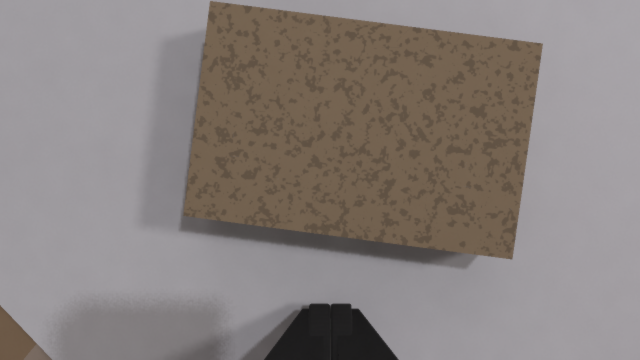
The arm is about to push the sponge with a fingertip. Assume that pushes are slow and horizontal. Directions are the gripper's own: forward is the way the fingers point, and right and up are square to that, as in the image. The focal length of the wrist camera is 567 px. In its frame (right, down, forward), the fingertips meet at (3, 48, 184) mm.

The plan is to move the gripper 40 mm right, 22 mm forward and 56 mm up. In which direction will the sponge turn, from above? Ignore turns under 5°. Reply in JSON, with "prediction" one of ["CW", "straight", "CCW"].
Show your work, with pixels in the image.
The push goes from (330, 327) to (453, 138).
In the image, it goes mostly up.
The center of mass is at (359, 133).
The push's line passes right of the center of mass.
Pushing up, right of the center of mass, turns it counterclockwise.
Answer: {"prediction": "CCW"}
